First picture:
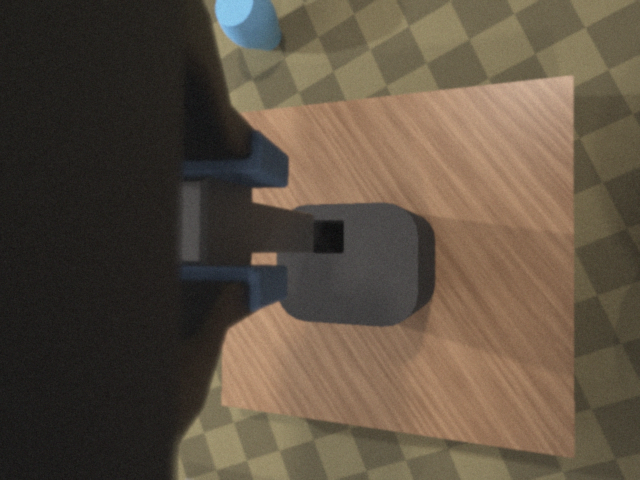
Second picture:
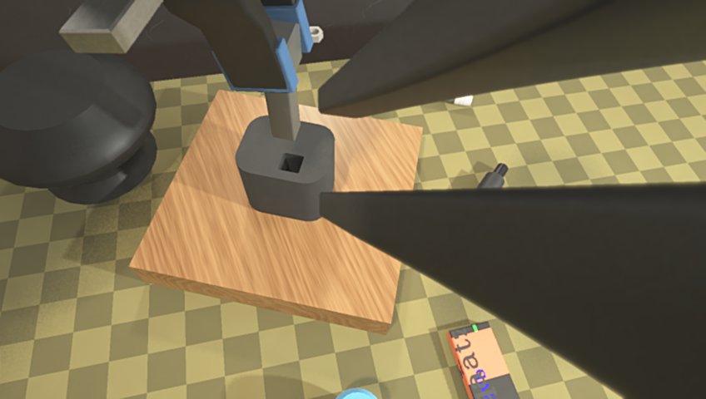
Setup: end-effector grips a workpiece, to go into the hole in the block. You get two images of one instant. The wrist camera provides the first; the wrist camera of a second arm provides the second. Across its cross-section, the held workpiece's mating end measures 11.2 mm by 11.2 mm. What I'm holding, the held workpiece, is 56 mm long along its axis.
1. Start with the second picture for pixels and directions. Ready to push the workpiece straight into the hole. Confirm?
Yes. It's lined up and straight, so guide it straight in.
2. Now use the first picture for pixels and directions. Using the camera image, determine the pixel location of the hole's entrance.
(328, 236)
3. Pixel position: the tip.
(296, 233)
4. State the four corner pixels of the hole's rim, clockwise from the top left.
(312, 220), (344, 219), (343, 253), (312, 253)
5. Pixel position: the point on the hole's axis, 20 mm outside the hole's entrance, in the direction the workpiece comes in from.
(305, 234)
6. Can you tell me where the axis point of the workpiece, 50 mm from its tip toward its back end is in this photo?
(188, 223)
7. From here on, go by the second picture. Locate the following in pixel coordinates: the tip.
(286, 130)
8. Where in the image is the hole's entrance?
(291, 162)
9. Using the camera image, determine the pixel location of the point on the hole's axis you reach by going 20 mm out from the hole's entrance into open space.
(287, 139)
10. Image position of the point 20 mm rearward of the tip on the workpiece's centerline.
(282, 101)
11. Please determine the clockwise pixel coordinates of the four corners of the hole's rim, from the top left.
(283, 152), (304, 156), (298, 173), (277, 169)
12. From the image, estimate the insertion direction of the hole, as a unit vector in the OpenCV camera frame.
[-0.04, 0.51, 0.86]
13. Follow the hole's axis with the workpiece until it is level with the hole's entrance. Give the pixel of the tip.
(291, 163)
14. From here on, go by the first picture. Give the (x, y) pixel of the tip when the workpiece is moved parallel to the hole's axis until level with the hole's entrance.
(328, 236)
